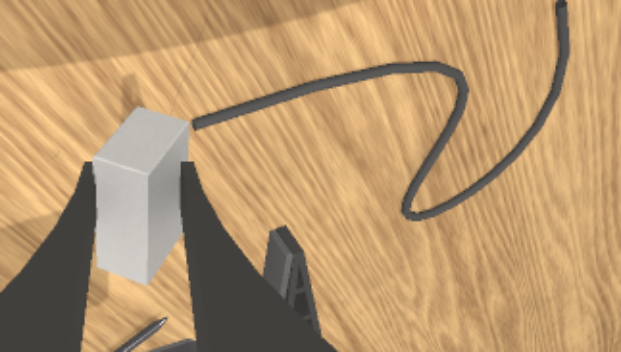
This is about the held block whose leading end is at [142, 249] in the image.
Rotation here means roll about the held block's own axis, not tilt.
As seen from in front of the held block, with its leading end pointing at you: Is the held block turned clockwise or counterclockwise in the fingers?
Counterclockwise

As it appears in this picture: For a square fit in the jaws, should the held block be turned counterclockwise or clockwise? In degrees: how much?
27° counterclockwise

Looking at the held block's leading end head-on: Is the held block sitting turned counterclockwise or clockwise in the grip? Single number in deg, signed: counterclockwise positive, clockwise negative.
27

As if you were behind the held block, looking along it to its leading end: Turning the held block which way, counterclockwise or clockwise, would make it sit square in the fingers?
Counterclockwise
